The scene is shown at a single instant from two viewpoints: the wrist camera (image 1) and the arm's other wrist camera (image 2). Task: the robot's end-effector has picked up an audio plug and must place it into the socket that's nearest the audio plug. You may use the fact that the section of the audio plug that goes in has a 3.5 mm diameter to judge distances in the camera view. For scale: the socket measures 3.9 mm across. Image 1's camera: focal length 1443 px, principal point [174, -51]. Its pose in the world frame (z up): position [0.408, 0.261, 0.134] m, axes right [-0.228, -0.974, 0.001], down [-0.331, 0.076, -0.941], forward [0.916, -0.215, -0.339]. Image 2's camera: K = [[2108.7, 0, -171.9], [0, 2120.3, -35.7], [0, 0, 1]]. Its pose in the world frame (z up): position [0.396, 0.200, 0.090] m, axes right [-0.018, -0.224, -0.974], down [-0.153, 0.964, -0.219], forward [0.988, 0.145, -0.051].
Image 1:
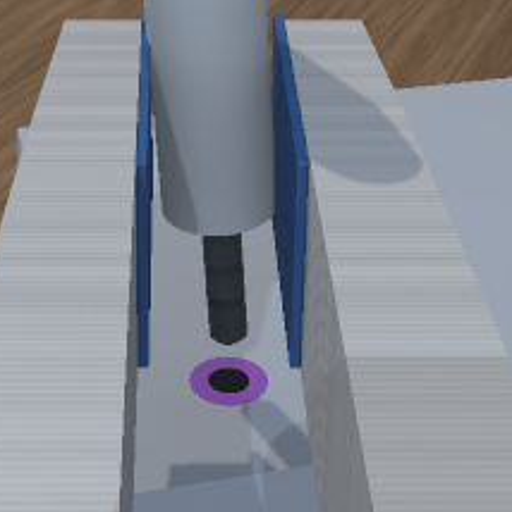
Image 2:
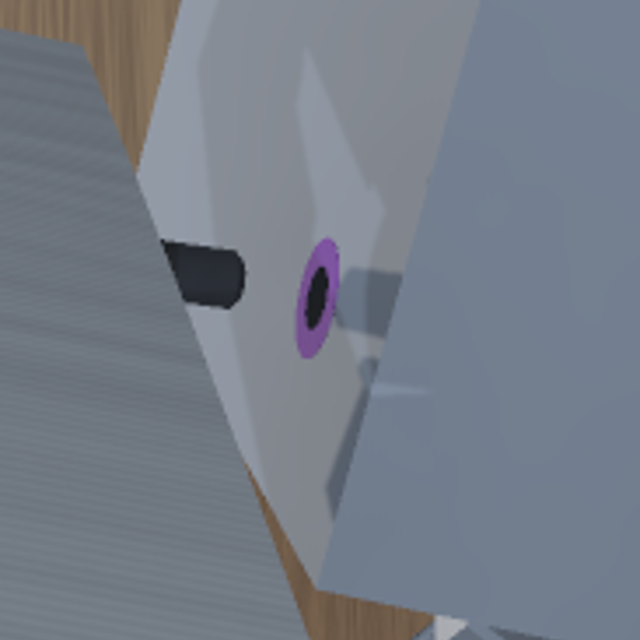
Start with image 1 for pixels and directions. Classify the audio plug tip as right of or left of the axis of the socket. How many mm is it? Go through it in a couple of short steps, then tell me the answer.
Tip at [228, 336], socket at [228, 380]
Gap along the axis ≈ 4.7 mm
Pushed straight in, it lands at [228, 380]
Its miss has a component of 0.5 px left
Scale that way ≈ 10.79 px/mm
Offset = 0.5 / 10.79 = 0.0 mm
Answer: 0.0 mm

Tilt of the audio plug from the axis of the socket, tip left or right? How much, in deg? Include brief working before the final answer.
Tip at [228, 336]
30 mm back along its center line: [207, 40]
If it were straight, that would be at [233, 37]
The difference has a component of 25.8 px left
At about 11.85 px/mm, that's 25.8 / 11.85 = 2.2 mm
Its tail end leans asin(2.2 / 30) = 4° that way, so its tip points right
Answer: right, 4 deg

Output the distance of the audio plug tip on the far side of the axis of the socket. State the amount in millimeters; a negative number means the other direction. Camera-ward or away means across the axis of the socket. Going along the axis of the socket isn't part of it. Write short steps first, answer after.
Image 1: tip at [228, 336], socket at [228, 380]
Image 2: tip at [239, 281], socket at [317, 298]
Let g be the gap along the axis, d the offset away from image 1's camera, and s the offset to the right in image 1
s ≈ 0.0 mm
In image 1 it looks 3.9 mm out along the axis: 0.8 g + 0.59 d = 3.9
In image 2 it looks 0.0 mm across the axis (down is positive): -0.5 d - 0.87 s = 0.0
Solving: g = 4.9 mm, d = 0.0 mm
Answer: 0.0

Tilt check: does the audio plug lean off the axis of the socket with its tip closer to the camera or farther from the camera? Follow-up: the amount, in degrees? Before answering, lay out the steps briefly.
If it were straight, the audio plug would be seen about 55° from end-on
It's seen about 54° from end-on
Its tail end leans 55 - 54 = 1° closer to the camera, so its tip points farther from the camera
Answer: farther, 1 deg
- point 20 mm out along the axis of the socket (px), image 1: [231, 191]
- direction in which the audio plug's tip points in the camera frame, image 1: [0.07, 0.93, 0.36]
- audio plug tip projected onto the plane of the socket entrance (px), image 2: [316, 298]
